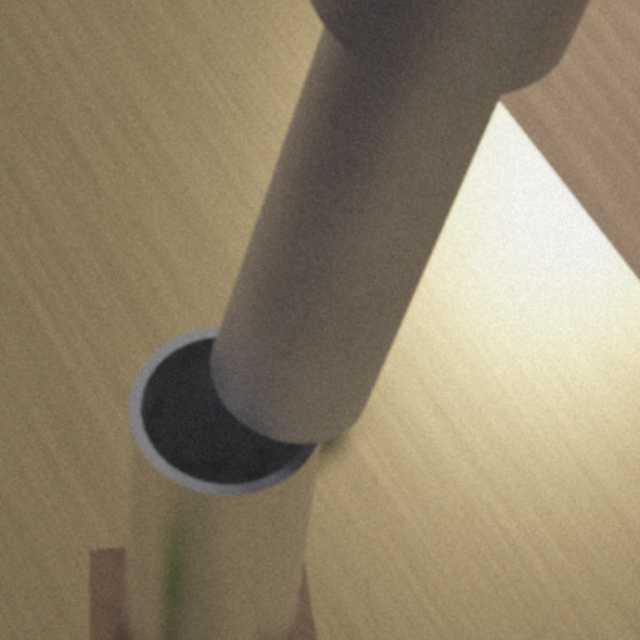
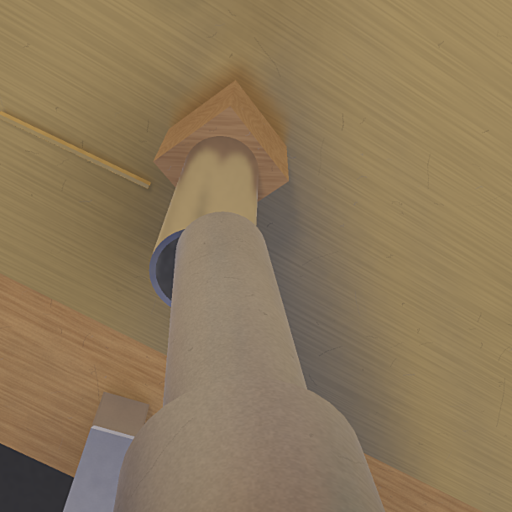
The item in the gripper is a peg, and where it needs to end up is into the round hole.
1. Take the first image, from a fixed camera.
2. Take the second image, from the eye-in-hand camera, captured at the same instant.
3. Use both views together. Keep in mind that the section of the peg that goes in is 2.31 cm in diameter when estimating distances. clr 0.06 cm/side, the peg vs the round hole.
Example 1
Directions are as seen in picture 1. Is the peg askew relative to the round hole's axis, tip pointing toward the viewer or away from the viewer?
Toward
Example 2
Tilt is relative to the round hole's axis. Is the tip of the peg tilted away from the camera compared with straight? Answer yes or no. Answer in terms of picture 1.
no
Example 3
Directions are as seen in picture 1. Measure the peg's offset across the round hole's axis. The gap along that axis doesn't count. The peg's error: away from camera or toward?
Away from the camera.
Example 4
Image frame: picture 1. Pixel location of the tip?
(290, 373)
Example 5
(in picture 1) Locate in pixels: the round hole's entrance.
(226, 408)
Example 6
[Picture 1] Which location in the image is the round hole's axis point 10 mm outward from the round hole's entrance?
(230, 370)
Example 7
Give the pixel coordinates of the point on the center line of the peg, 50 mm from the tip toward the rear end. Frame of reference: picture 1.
(379, 145)
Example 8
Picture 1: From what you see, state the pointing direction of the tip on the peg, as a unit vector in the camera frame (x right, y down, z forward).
[-0.21, 0.68, 0.70]
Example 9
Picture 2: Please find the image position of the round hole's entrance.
(201, 273)
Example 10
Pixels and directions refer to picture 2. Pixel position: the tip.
(221, 254)
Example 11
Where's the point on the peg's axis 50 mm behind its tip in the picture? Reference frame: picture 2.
(232, 366)
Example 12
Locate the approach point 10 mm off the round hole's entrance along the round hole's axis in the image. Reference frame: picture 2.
(197, 295)
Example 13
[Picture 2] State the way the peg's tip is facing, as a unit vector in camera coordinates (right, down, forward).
[-0.10, -0.28, 0.95]
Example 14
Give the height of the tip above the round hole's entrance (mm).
3.3 mm
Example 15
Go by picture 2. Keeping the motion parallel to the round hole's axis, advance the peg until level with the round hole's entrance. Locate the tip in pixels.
(222, 248)
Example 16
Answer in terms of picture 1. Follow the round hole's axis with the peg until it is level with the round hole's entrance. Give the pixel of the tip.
(288, 386)
